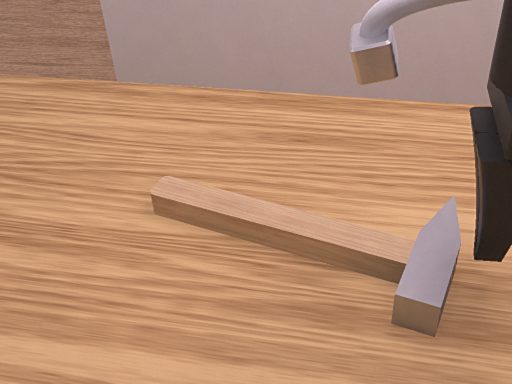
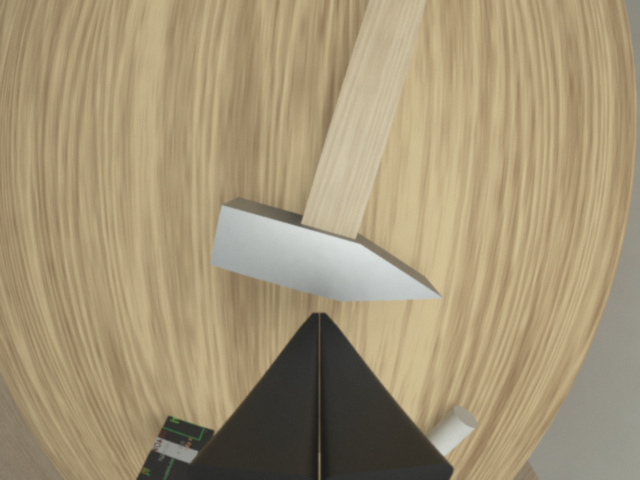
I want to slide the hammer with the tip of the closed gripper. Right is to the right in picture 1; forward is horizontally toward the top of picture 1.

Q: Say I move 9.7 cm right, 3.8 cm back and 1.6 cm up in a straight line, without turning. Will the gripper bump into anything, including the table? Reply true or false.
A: false
